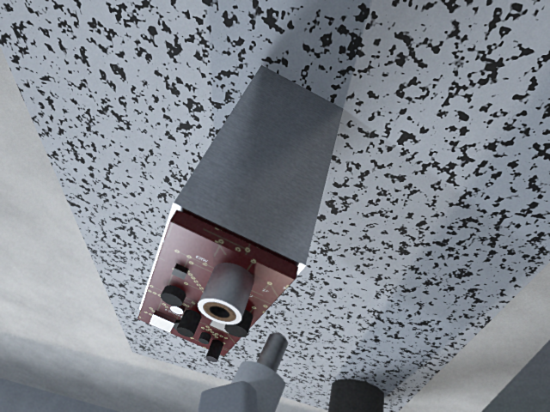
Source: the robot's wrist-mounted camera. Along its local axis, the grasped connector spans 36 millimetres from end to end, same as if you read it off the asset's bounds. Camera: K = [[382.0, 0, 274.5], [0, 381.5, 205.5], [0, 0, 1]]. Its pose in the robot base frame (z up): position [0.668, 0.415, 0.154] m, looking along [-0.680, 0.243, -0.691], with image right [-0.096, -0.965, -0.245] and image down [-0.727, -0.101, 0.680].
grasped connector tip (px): (279, 337)
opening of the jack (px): (219, 311)
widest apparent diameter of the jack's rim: 22 px
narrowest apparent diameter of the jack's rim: 10 px
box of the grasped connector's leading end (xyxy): [273, 332, 286, 341]
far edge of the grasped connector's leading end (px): (278, 340)
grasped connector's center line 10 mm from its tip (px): (264, 371)
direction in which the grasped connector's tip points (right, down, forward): [0.39, -0.62, 0.68]
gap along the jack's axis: 2 mm
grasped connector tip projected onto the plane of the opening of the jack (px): (281, 330)

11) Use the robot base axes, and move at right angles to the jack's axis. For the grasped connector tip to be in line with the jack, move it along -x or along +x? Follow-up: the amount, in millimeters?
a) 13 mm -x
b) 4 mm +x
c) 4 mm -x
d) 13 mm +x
b

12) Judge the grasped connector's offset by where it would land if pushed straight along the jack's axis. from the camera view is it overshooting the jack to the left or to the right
to the right

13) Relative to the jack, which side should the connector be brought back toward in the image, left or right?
Left

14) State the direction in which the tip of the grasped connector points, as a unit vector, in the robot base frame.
[-0.05, -0.15, -0.99]

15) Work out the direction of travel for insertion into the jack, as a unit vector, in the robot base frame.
[0.00, 0.00, -1.00]

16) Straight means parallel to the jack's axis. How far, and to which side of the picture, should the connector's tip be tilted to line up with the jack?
9° to the left

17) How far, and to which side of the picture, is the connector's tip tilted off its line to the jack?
9° to the right

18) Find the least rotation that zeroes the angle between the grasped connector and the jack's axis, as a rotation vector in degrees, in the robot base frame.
[9, -3, 0]
